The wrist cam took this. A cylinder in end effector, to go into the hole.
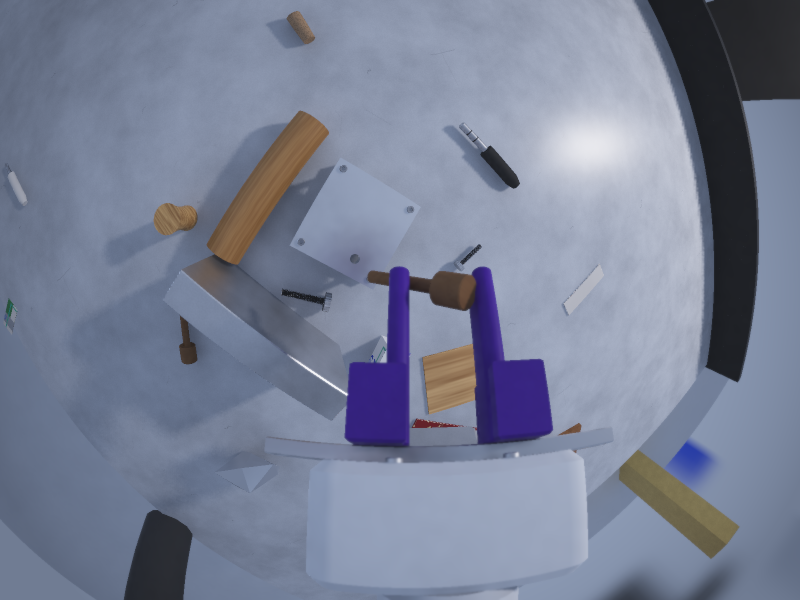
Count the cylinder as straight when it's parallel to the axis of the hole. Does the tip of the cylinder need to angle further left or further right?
Further right

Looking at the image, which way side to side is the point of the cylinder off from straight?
Left

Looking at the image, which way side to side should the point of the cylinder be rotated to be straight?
Right
